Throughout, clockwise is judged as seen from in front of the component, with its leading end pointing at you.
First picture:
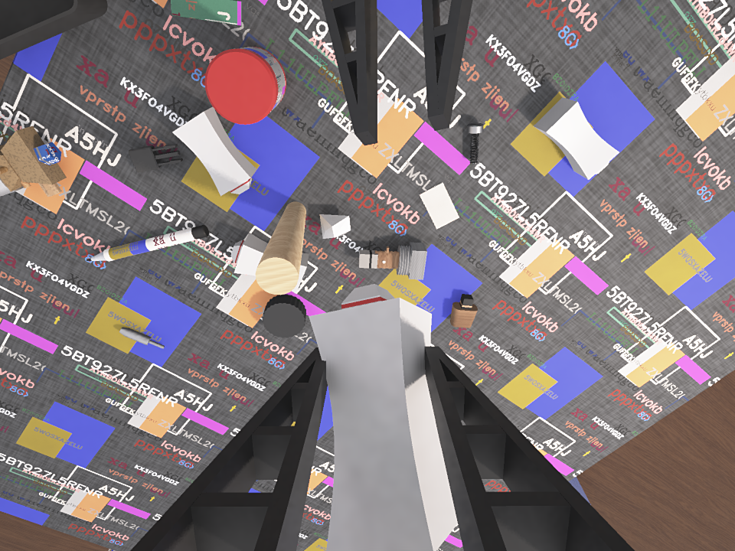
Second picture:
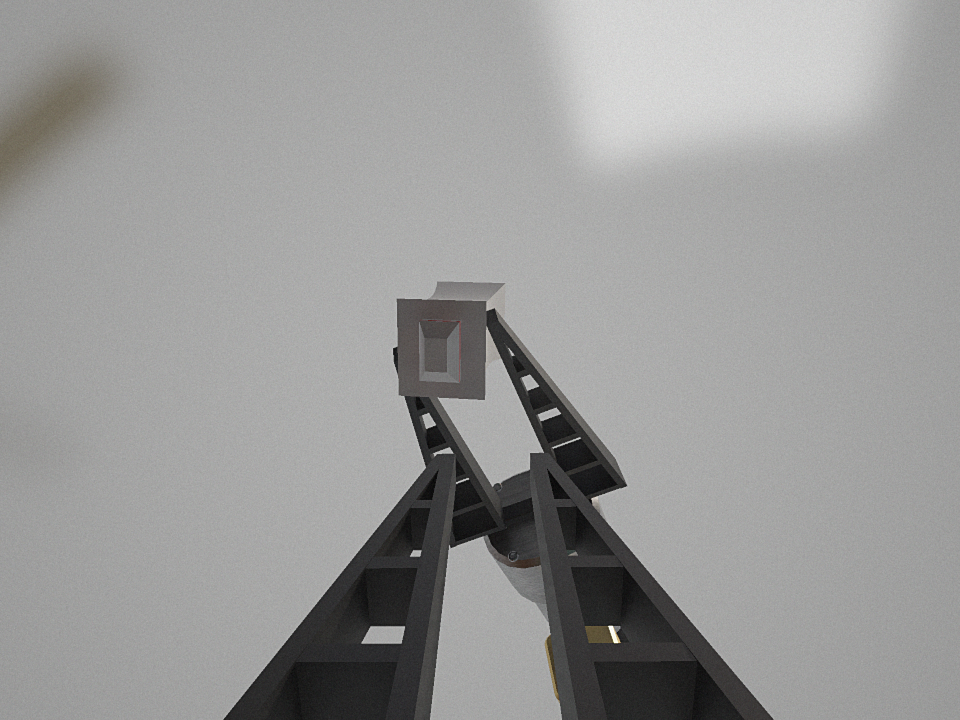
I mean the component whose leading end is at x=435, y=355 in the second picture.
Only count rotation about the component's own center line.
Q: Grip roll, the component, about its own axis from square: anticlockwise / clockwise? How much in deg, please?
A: 23 degrees clockwise
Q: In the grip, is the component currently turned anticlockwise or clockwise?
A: Clockwise
